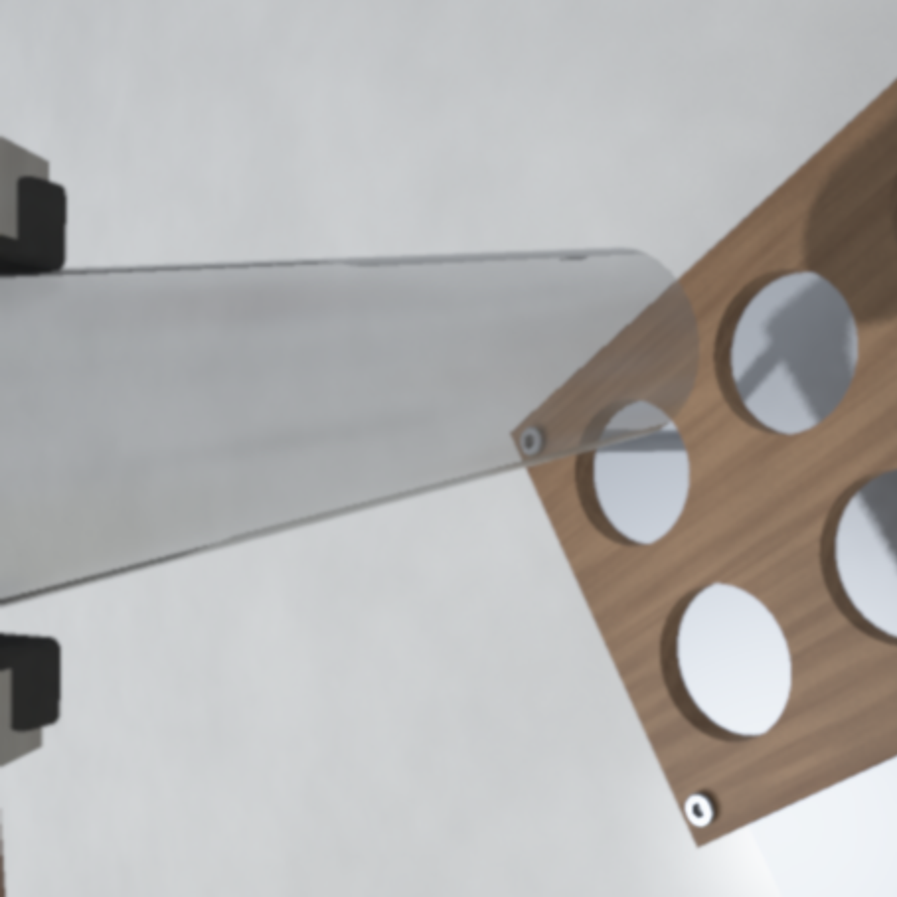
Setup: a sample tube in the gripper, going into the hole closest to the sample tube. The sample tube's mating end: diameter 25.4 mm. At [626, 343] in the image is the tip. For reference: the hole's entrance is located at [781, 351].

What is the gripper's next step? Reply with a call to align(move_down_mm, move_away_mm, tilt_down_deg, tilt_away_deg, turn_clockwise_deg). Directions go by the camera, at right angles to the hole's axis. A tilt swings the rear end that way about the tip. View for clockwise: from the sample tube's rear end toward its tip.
align(-1.4, -3.3, -9, 1, 0)
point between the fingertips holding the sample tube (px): [14, 453]
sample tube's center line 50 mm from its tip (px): [303, 392]
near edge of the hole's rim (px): [856, 360]
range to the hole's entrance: 16.4 cm
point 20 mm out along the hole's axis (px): [710, 342]
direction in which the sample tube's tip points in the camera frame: [0.62, -0.18, 0.76]
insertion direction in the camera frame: [0.63, -0.02, 0.78]
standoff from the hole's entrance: 3.47 cm
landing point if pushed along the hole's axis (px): [762, 358]
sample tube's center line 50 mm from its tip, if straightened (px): [298, 306]
